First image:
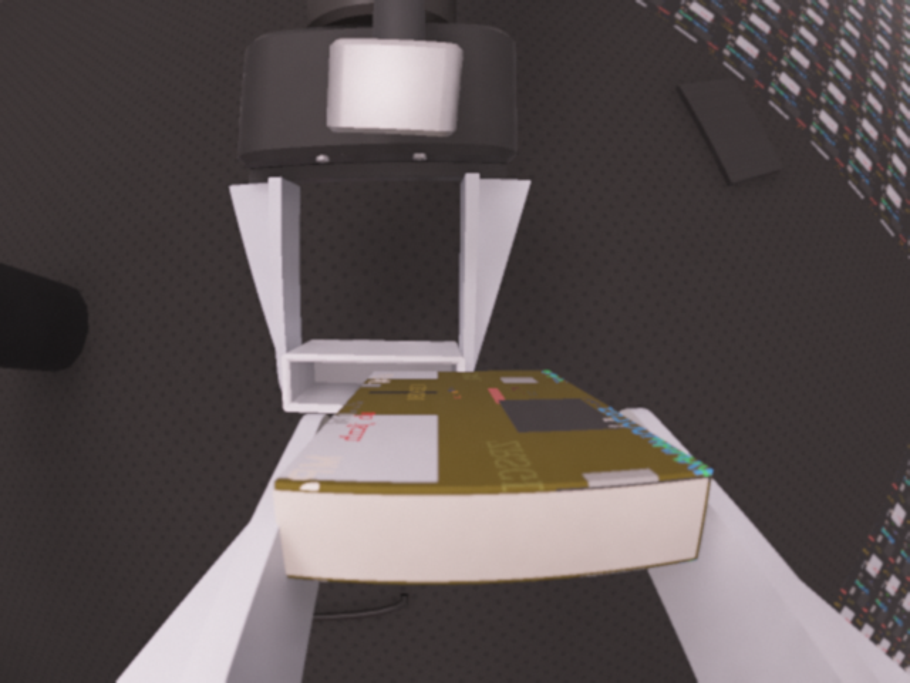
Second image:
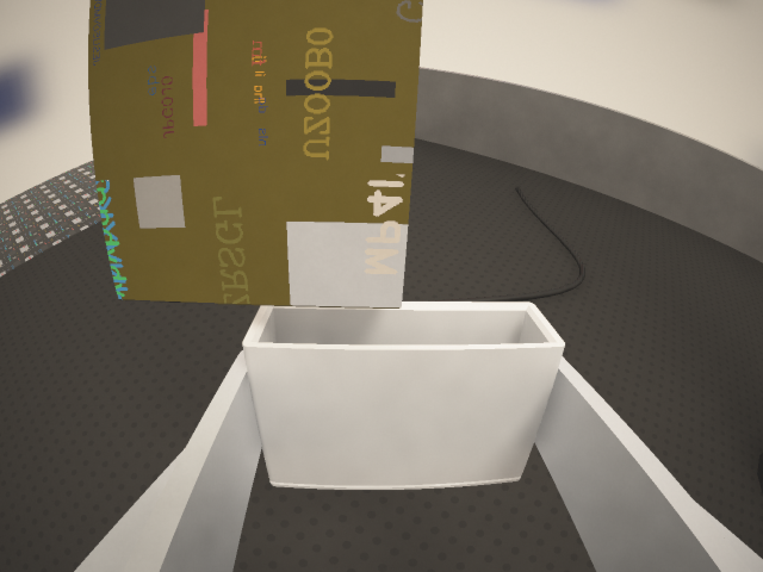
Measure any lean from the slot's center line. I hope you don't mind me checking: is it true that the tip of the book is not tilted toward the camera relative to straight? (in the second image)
Yes
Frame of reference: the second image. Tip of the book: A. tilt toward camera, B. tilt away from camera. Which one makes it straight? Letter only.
A
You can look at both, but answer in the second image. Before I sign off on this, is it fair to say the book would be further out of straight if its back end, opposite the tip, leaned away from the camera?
No
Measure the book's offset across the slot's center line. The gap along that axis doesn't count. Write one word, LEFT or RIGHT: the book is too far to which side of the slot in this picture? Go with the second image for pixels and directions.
LEFT
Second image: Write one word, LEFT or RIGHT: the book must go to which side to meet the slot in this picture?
RIGHT
